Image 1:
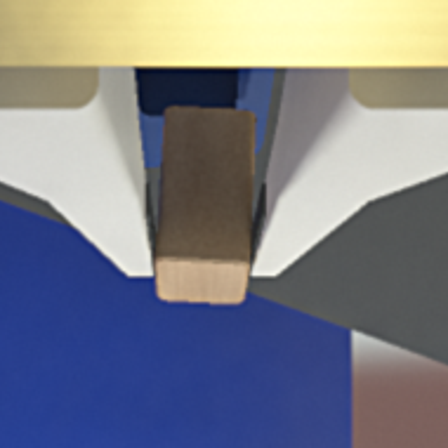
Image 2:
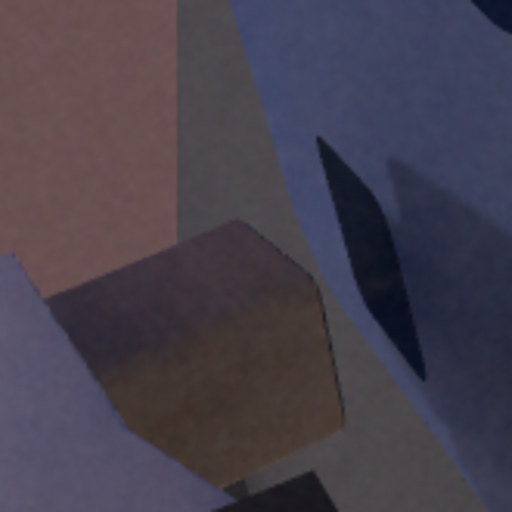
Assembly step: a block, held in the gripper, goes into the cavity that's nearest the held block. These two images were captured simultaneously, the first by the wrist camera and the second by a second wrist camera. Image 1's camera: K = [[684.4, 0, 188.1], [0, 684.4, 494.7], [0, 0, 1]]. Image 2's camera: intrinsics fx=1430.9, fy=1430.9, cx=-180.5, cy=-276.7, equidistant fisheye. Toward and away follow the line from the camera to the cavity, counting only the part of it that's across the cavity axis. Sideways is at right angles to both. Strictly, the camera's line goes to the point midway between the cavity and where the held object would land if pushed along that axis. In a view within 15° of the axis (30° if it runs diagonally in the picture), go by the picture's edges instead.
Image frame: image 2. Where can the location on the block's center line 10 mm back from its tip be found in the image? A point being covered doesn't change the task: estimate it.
(187, 368)
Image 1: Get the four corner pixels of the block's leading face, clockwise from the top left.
(166, 105), (254, 110), (247, 165), (168, 161)
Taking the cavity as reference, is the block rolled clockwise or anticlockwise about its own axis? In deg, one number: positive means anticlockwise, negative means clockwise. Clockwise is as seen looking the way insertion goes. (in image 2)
-1.9
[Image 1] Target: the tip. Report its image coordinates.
(209, 137)
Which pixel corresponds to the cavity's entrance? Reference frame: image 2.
(370, 256)
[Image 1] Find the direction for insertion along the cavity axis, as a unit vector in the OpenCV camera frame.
[0.00, -1.00, -0.03]
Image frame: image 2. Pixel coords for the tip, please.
(292, 321)
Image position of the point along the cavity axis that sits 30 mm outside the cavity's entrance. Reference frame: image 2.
(33, 387)
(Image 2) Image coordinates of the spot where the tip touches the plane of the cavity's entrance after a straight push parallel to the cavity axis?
(374, 286)
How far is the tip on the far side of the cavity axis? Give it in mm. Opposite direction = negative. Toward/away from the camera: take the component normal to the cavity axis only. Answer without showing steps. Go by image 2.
3.7
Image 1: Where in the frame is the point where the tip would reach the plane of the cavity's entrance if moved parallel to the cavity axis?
(209, 95)
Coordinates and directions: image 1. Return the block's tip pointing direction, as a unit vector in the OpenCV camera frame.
[0.06, -0.99, 0.15]
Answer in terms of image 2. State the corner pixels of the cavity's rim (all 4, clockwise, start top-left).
(310, 125), (383, 203), (432, 395), (359, 299)
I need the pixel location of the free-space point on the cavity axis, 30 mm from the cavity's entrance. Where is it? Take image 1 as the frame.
(186, 256)
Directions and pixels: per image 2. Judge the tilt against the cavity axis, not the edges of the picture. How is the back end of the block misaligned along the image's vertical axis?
Tilted down
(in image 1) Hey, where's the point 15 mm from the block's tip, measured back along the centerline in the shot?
(205, 212)
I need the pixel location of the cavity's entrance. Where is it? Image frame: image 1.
(186, 89)
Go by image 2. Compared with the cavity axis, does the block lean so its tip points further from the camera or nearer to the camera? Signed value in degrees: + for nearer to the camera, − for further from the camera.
-10.3
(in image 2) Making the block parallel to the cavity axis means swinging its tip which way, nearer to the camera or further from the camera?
nearer
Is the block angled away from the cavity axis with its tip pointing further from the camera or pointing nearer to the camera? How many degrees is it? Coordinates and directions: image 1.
10.2 degrees further
